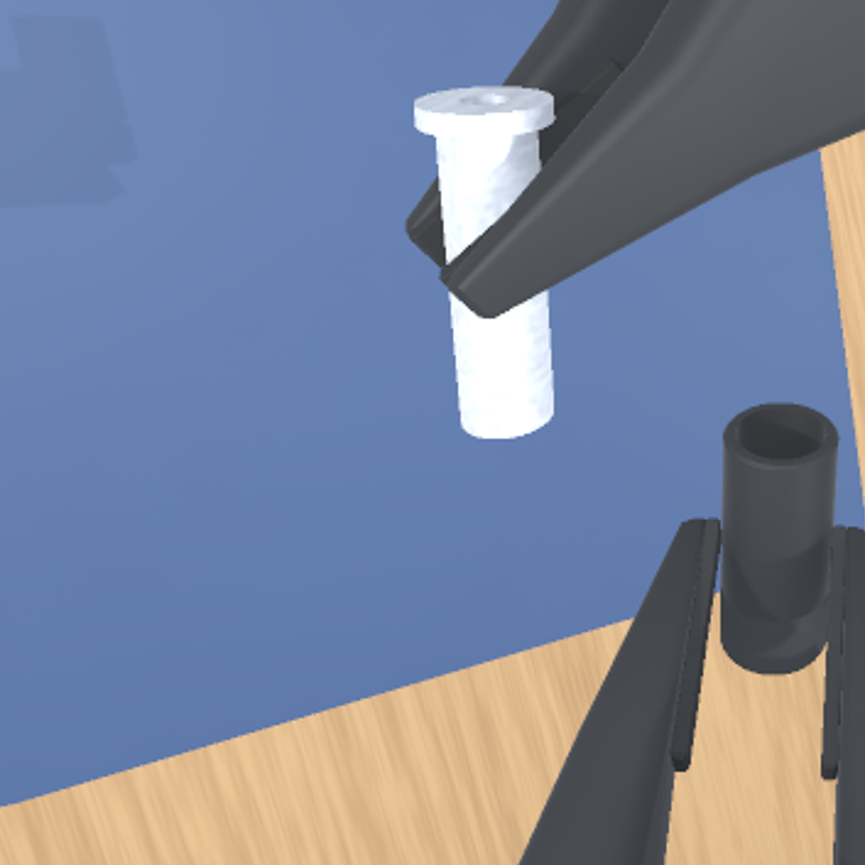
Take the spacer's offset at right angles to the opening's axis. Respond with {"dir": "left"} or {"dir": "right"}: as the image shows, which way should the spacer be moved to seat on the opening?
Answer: {"dir": "right"}

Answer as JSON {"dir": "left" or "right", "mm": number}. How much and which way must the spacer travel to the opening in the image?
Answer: {"dir": "right", "mm": 29}

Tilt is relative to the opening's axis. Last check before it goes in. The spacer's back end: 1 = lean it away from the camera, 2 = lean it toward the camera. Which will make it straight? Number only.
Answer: 2

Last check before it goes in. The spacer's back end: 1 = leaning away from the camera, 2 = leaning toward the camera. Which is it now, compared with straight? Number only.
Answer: 1

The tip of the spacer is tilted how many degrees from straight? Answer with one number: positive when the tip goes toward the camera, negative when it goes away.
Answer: +2°

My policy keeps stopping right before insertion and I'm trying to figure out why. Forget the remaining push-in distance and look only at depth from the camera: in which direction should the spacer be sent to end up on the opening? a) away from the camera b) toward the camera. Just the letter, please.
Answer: a

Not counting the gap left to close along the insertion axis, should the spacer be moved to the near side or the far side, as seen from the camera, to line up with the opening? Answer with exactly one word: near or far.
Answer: far

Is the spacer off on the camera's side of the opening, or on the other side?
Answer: the camera's side
